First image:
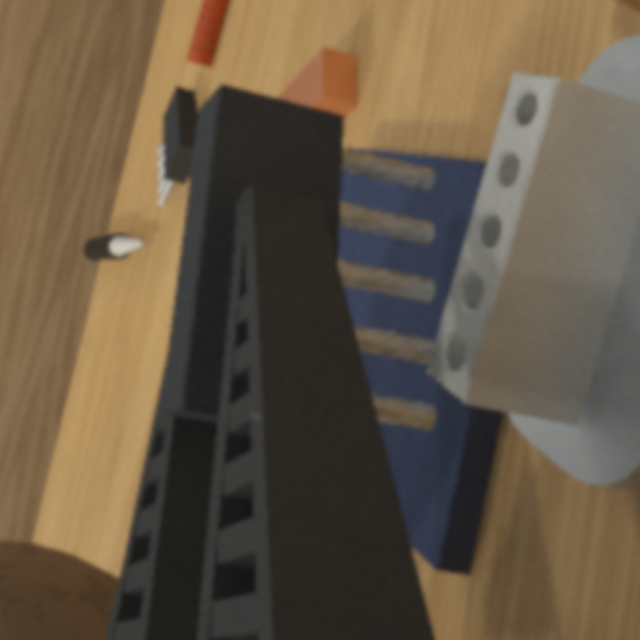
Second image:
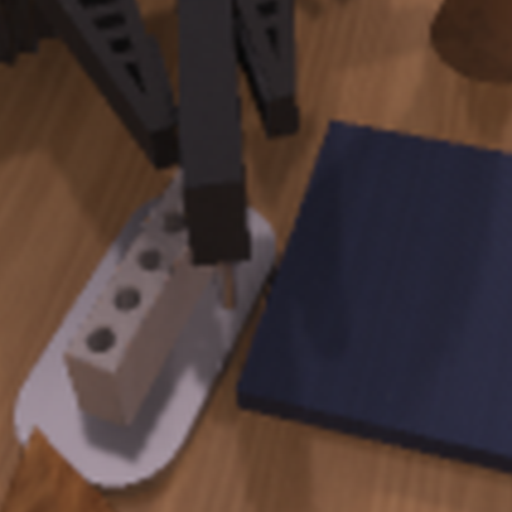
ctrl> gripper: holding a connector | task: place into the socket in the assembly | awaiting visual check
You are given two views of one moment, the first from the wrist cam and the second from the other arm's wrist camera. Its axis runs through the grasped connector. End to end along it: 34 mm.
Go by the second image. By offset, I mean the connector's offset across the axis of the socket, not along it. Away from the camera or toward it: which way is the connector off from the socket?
away
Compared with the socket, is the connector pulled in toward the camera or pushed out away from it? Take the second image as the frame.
Pushed out
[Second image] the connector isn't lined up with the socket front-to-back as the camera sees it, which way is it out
back, away from the camera
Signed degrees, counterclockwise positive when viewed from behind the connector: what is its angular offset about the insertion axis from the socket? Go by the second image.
+28
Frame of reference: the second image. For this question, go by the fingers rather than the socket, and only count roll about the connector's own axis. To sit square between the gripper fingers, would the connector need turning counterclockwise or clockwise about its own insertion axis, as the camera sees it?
Counterclockwise
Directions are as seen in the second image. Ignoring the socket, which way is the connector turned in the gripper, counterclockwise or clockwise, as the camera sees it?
It's turned clockwise in the gripper.
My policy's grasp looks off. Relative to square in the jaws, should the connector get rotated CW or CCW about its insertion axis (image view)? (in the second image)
CCW
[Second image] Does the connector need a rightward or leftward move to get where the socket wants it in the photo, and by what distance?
Leftward, 13 mm
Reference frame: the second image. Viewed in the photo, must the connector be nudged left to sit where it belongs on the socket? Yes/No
Yes
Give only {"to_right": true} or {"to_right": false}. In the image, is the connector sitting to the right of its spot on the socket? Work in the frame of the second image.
{"to_right": true}
